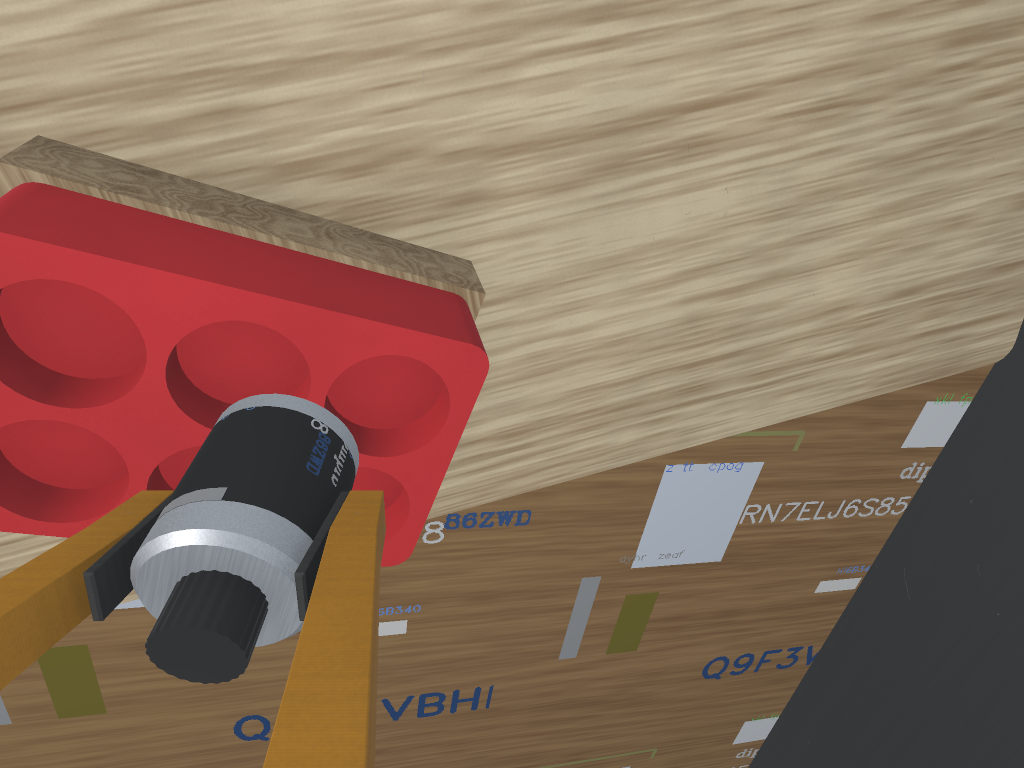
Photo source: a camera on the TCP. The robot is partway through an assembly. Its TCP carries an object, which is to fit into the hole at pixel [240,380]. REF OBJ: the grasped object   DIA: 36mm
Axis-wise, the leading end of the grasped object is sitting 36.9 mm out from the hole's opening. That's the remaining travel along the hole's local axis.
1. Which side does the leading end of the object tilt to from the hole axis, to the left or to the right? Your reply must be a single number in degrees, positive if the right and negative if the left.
12

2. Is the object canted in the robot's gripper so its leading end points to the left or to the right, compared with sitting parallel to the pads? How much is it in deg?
0°

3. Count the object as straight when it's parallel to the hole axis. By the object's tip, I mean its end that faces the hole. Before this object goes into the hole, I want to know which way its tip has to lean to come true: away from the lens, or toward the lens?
Away from the lens

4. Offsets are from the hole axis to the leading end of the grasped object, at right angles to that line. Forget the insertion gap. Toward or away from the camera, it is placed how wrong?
Too much toward the camera
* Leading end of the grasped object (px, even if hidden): (289, 446)
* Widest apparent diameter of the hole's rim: 146 px
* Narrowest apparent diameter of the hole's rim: 113 px
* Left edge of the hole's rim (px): (165, 370)
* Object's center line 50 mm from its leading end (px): (214, 616)
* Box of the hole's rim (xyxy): [165, 321, 310, 434]
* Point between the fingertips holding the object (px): (264, 510)
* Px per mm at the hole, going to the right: 3.6
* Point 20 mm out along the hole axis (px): (231, 419)
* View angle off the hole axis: 33°
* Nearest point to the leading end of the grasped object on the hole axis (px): (223, 459)
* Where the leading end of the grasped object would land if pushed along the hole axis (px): (296, 370)
